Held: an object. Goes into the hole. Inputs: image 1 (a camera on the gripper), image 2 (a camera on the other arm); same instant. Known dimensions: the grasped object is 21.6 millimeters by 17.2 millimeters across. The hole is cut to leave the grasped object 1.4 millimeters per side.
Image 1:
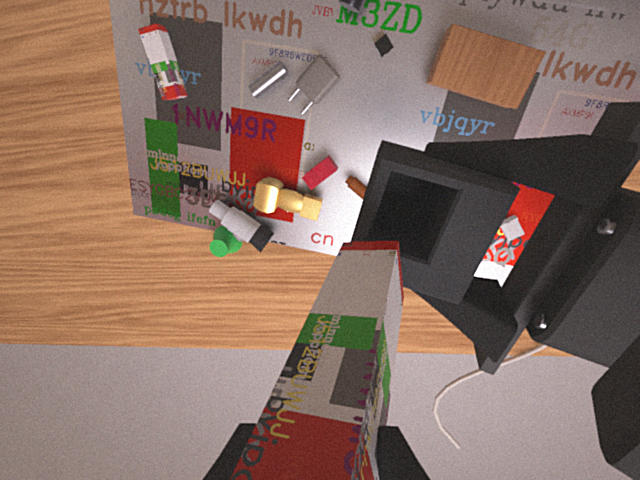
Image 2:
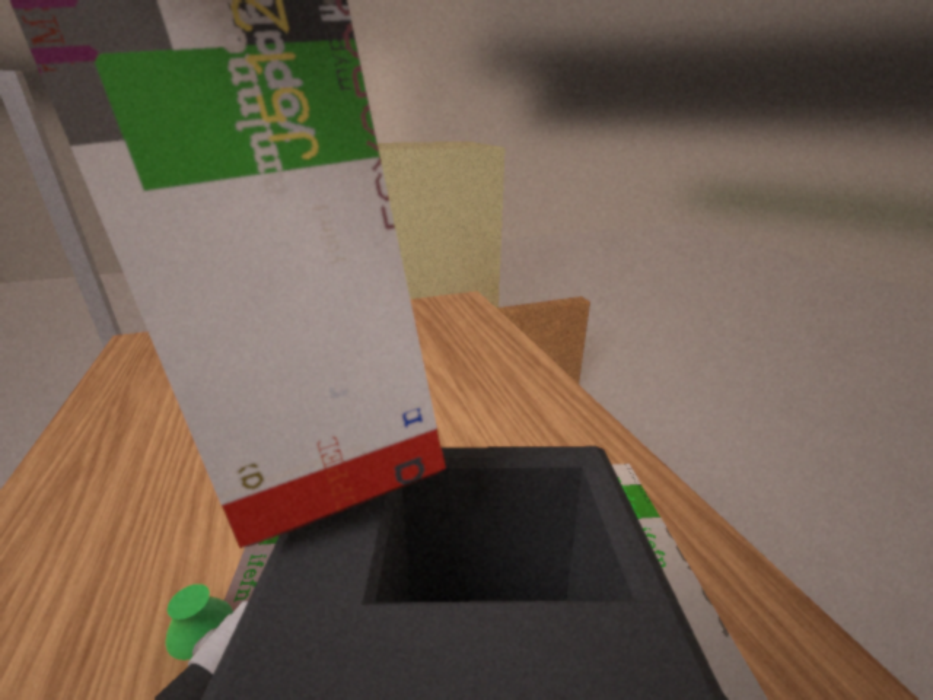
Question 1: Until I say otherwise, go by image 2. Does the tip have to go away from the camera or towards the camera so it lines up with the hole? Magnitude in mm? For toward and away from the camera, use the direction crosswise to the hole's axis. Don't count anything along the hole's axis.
towards, 8 mm
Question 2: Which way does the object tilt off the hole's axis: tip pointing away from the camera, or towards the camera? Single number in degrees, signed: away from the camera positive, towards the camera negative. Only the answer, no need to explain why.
-4.2
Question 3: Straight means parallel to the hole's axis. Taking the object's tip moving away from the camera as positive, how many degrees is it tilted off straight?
-4.2°
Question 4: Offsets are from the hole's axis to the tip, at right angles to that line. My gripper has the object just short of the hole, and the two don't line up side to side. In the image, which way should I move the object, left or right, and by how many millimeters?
Right, 18 mm
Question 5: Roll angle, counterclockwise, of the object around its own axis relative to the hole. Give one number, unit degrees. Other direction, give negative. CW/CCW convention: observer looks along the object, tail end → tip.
+23.0
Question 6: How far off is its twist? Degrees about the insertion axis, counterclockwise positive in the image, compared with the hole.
+23.0
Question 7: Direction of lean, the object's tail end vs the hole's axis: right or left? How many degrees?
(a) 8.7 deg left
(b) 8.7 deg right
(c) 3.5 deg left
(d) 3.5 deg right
a
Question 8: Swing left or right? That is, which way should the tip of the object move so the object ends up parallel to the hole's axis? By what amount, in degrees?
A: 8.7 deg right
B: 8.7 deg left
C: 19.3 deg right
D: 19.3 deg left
B
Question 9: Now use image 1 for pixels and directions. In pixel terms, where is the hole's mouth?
(410, 218)
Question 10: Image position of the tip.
(374, 268)
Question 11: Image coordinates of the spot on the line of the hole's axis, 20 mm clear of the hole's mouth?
(412, 245)
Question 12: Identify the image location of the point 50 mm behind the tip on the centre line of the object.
(333, 415)
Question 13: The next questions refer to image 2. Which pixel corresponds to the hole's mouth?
(497, 516)
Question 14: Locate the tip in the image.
(339, 472)
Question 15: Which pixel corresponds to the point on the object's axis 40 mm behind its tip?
(228, 106)
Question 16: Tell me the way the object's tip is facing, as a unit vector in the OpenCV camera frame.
[0.16, 0.93, 0.34]
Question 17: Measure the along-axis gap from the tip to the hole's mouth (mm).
2 mm
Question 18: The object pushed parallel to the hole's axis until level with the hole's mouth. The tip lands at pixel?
(341, 486)
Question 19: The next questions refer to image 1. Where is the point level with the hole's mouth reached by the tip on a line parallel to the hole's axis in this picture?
(374, 265)
